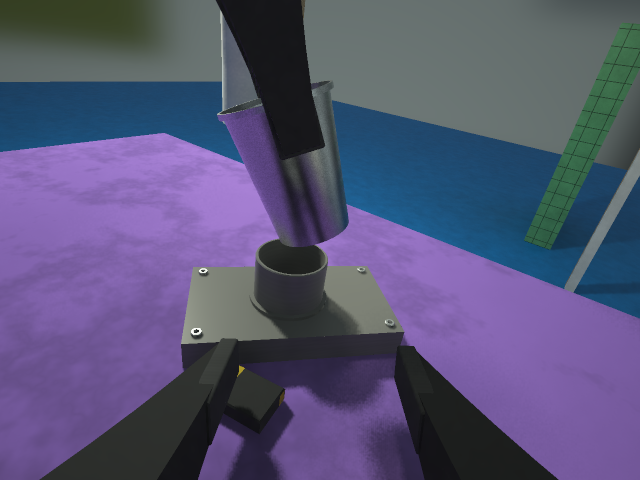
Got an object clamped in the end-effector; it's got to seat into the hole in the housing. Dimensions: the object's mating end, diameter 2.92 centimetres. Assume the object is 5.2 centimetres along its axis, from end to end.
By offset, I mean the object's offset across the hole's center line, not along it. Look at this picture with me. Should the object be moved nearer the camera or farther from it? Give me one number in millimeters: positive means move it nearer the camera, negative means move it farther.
-14.1 mm
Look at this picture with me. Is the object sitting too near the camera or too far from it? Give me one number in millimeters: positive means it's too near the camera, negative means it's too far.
+14.1 mm
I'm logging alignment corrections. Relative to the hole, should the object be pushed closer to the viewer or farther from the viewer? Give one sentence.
It should be pushed farther from the viewer.
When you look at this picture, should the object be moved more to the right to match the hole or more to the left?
left
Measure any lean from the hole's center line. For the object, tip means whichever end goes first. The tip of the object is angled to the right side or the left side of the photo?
It is angled to the right side.
